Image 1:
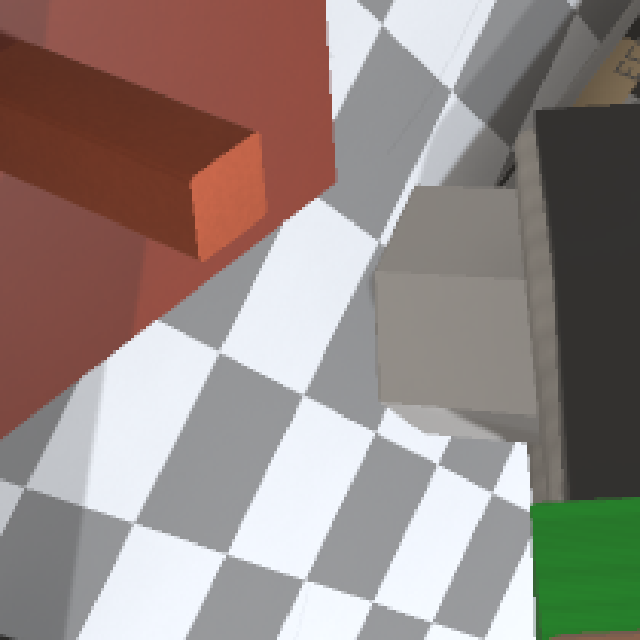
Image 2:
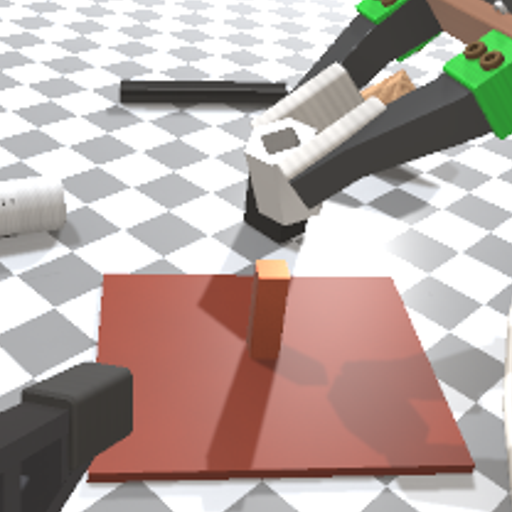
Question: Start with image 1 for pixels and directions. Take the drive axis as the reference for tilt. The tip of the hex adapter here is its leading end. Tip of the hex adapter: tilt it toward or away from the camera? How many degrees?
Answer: Away, 6°
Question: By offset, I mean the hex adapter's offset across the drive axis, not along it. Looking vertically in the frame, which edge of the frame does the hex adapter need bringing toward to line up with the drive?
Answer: The top edge
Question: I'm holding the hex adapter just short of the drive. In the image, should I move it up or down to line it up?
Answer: up
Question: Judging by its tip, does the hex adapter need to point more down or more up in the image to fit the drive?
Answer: up
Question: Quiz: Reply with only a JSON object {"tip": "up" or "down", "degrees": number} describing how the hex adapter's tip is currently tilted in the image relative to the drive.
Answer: {"tip": "down", "degrees": 18}
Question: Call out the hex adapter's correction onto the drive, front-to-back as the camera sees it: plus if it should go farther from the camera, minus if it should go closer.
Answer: +3 mm
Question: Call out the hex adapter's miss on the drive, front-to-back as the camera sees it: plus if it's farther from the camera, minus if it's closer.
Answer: -3 mm
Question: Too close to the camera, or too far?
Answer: Too close.
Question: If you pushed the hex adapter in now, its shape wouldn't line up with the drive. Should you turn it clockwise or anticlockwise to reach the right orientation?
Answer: Turn it clockwise.
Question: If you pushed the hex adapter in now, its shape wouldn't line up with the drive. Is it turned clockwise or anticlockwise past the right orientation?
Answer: It's turned anticlockwise past it.
